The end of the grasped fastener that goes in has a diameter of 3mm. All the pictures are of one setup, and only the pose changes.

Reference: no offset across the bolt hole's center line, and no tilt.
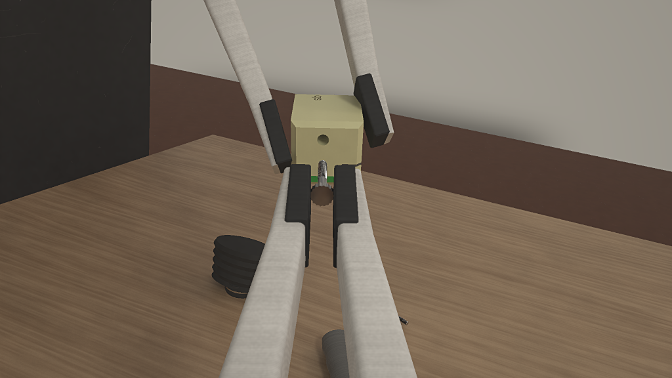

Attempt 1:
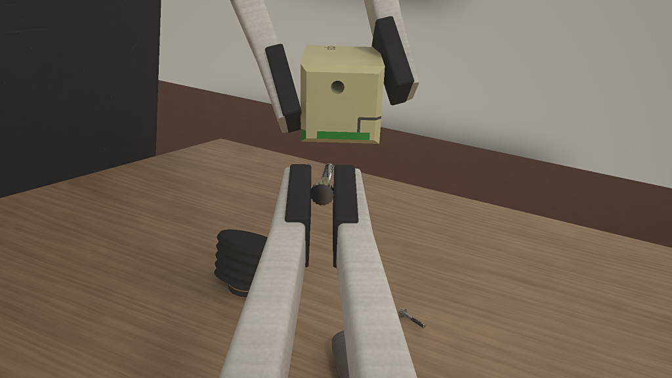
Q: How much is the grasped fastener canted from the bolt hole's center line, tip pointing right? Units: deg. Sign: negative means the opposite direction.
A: +4.7
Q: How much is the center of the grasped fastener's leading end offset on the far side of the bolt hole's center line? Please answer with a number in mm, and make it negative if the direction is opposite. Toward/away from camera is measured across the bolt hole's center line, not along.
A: +26.4
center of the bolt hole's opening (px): x=337, y=87
